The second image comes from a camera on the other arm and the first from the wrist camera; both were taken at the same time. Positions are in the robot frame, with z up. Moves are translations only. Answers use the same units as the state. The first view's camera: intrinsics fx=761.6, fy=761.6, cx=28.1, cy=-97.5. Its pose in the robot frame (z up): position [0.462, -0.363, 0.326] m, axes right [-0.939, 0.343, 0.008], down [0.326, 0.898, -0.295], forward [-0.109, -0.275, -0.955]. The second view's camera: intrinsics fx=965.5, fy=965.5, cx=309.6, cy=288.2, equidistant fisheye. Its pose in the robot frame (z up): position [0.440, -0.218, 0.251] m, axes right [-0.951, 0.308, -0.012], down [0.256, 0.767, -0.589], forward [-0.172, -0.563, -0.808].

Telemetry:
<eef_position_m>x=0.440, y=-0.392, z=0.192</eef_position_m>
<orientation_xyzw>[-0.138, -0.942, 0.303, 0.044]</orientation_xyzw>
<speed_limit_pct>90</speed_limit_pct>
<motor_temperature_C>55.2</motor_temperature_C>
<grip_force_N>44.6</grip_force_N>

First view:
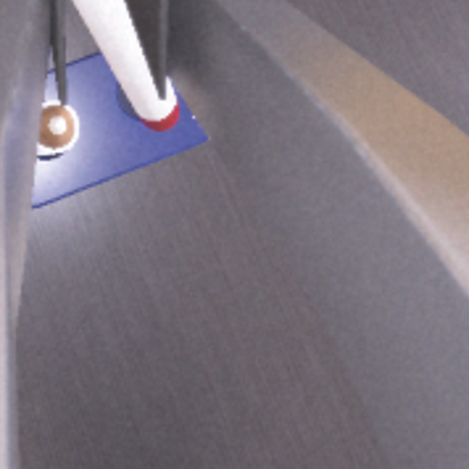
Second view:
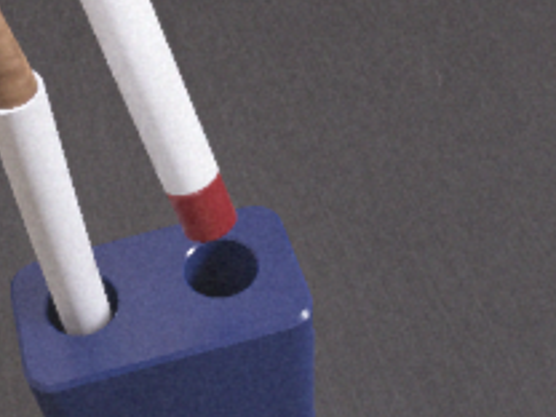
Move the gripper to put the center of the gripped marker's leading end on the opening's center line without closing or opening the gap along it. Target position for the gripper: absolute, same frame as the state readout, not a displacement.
x=0.438, y=-0.399, z=0.192
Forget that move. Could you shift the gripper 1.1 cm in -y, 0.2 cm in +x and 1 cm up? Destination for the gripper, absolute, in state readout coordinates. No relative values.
x=0.442, y=-0.403, z=0.202
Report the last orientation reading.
[-0.138, -0.942, 0.303, 0.044]
